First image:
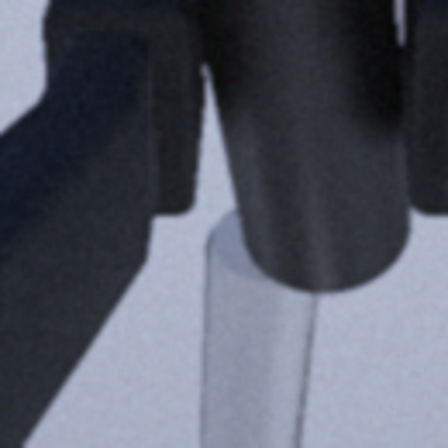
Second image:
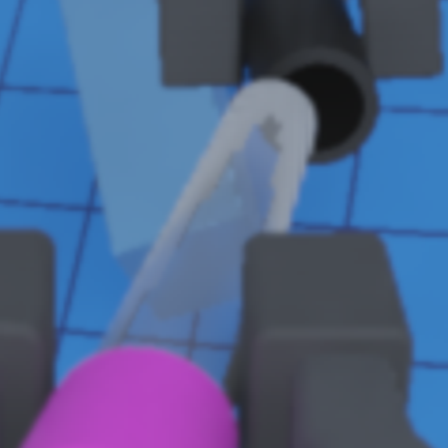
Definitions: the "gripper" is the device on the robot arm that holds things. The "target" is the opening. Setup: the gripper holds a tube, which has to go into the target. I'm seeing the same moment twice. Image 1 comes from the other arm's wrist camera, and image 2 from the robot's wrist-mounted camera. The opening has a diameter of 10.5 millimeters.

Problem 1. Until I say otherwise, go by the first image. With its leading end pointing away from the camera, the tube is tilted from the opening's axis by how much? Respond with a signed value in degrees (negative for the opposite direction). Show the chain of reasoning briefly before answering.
Leading end at (265, 241)
20 mm back along its center line: (254, 378)
If it were straight, that would be at (288, 354)
The difference has a component of 20.5 px towards the camera
At about 9.11 px/mm, that's 20.5 / 9.11 = 2.3 mm
Its back end leans asin(2.3 / 20) = 7° that way, so its leading end points away from the camera
Answer: 7
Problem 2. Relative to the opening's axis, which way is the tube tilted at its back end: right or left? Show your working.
Leading end at (265, 241)
20 mm back along its center line: (254, 378)
If it were straight, that would be at (288, 354)
The difference has a component of 36.5 px left
At about 10.83 px/mm, that's 36.5 / 10.83 = 3.4 mm
Its back end leans asin(3.4 / 20) = 10° that way, so its leading end points right
Answer: left
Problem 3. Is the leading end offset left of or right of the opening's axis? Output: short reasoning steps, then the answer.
Leading end at (265, 241), opening at (326, 223)
Gap along the axis ≈ 2.8 mm
Pushed straight in, it lands at (261, 222)
Its miss has a component of 64.3 px left
Scale that way ≈ 12.28 px/mm
Offset = 64.3 / 12.28 = 5.2 mm
Answer: left
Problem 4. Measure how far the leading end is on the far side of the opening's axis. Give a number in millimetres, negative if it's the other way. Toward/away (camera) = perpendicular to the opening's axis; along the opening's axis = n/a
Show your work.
The first image: leading end at (265, 241), opening at (326, 223)
The second image: leading end at (271, 123), opening at (317, 107)
Let g be the gap along the axis, d the offset away from the first image's camera, and s the offset to the right in the first image
s ≈ -5.2 mm
In the first image it looks 0.8 mm out along the axis: 0.56 g - 0.83 d - 0.03 s = 0.8
In the second image it looks 0.3 mm out along the axis: 0.36 g + 0.88 d + 0.31 s = 0.3
Solving: g = 2.7 mm, d = 1.1 mm
Answer: 1.1
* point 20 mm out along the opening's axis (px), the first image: (343, 341)
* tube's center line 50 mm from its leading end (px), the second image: (210, 271)
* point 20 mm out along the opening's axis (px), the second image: (335, 178)
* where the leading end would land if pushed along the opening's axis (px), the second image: (269, 114)
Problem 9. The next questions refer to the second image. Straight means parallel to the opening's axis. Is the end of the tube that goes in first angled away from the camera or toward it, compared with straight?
away
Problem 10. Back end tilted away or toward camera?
toward
